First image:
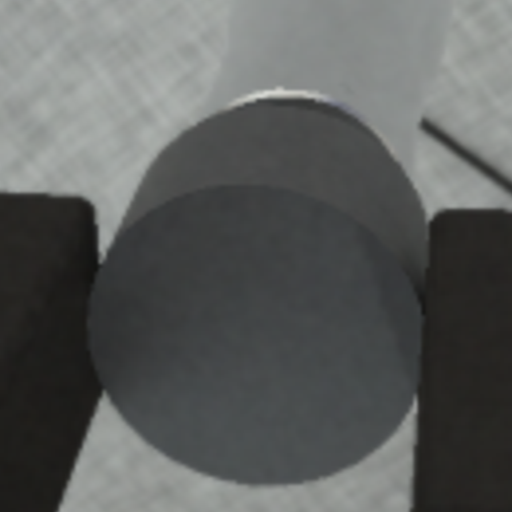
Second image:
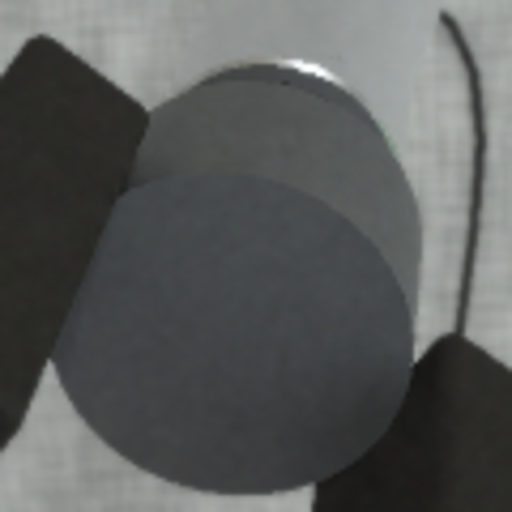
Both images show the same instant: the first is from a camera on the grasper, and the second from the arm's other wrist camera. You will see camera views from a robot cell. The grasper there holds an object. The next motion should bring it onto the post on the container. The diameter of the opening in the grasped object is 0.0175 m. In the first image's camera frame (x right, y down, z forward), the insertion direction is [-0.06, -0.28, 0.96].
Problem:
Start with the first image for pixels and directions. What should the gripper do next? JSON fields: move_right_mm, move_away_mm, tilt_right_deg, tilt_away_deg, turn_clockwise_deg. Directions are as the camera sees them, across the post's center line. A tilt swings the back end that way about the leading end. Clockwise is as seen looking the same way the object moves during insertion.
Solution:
{"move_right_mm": 0.0, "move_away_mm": 0.1, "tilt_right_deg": 0, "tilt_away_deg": 0, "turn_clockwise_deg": 0}

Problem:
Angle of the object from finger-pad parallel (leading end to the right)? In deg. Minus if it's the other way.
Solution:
0
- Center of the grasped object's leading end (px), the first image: (279, 247)
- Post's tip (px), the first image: (290, 204)
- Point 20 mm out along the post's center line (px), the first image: (256, 337)
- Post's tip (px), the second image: (271, 181)
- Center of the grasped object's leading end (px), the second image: (256, 234)
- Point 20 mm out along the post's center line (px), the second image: (231, 332)
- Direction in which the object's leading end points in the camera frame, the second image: [-0.05, -0.31, 0.95]
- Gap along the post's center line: 8 mm
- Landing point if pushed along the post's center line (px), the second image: (269, 182)
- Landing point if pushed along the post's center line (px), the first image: (291, 202)
